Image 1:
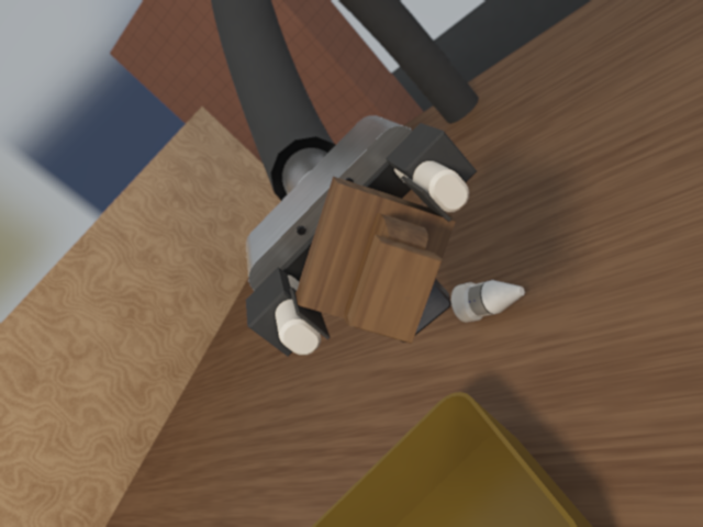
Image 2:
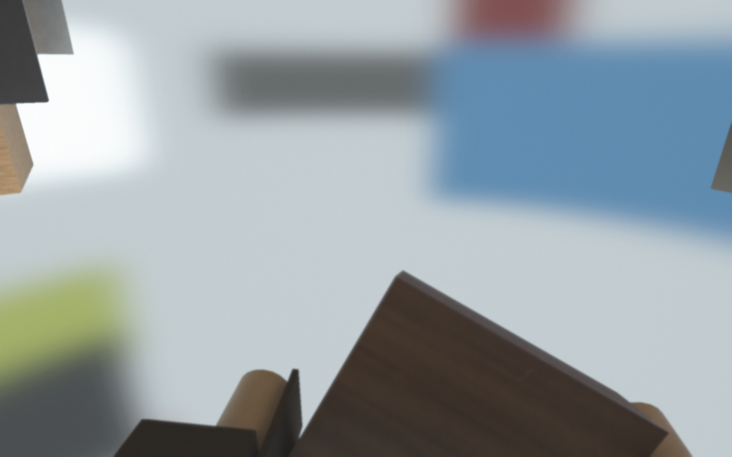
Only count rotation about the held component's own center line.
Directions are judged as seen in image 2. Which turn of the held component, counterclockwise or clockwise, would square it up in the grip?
counterclockwise
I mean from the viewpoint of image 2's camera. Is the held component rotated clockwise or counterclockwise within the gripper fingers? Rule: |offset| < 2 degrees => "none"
clockwise
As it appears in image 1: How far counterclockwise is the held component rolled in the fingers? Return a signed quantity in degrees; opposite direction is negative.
27
